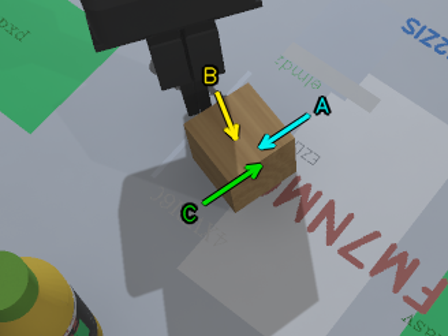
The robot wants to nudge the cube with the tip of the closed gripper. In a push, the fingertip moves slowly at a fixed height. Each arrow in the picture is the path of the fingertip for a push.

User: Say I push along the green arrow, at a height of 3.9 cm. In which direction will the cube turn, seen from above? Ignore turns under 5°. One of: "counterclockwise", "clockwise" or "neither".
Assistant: counterclockwise
